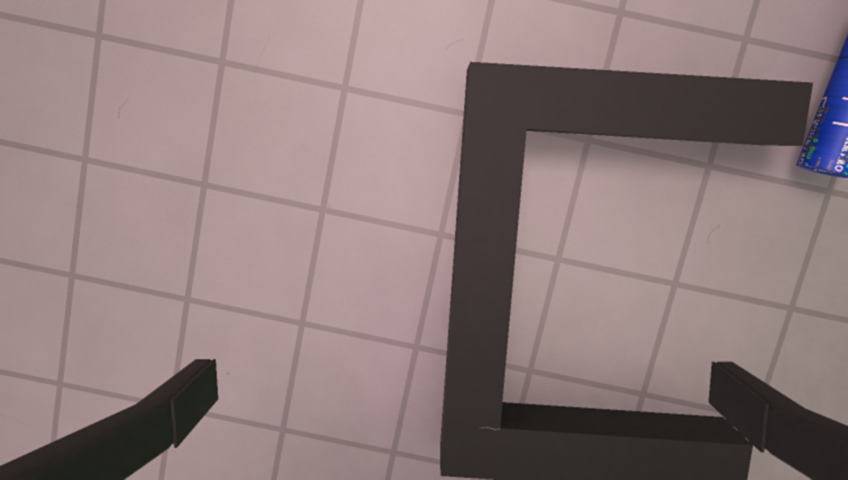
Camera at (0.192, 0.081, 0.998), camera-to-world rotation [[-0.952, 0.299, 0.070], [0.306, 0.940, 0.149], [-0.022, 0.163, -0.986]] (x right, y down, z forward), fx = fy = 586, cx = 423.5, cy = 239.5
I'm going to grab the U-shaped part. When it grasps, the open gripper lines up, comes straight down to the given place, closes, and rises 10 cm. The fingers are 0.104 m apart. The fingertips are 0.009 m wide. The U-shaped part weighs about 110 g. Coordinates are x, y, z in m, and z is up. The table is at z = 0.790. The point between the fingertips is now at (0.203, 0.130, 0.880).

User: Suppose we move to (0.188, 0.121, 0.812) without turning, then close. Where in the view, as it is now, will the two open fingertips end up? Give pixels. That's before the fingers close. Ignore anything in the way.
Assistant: (327, 259) and (650, 259)

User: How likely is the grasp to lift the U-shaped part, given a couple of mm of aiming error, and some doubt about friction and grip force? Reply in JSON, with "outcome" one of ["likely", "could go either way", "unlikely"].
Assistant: {"outcome": "could go either way"}

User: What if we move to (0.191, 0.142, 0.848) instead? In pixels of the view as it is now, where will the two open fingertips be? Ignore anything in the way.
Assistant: (316, 358) and (706, 360)
